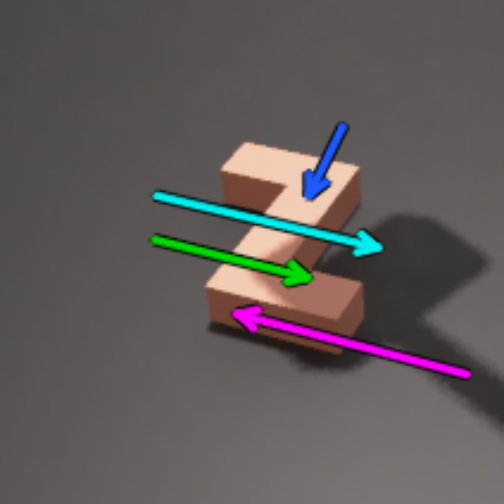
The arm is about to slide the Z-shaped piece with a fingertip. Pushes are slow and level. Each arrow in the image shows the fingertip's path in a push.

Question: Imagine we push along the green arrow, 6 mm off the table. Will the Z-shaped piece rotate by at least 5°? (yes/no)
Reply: yes
